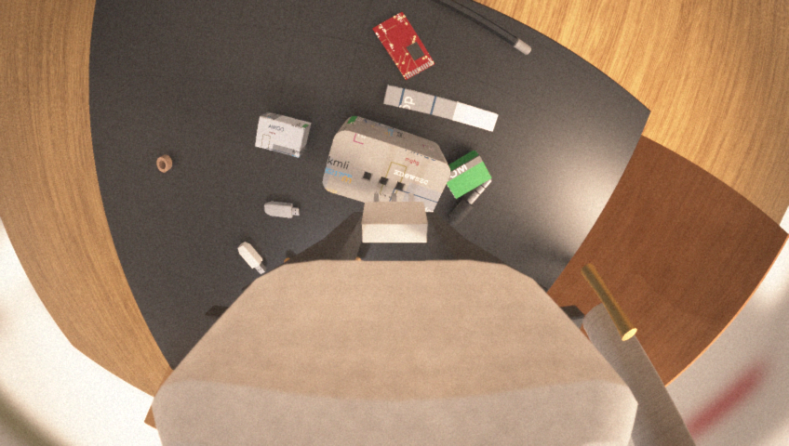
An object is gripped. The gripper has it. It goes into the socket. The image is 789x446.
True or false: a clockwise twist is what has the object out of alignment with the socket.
False
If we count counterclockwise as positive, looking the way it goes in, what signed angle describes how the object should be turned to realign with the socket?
-19°
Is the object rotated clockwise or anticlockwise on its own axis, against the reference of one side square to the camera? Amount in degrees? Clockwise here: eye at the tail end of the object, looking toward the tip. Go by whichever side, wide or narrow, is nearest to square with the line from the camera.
Clockwise, 1°
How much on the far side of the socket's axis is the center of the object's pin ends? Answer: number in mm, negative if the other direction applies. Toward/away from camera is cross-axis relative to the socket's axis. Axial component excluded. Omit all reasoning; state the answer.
9.2
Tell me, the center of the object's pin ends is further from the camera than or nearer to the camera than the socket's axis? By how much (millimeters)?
Further, 9.2 mm
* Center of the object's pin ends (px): [393, 195]
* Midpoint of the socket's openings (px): [383, 181]
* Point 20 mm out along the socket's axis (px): [382, 193]
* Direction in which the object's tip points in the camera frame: [-0.01, -0.53, 0.85]
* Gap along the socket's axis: 3.6 mm
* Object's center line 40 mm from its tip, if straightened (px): [393, 226]
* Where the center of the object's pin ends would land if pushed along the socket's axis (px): [393, 193]
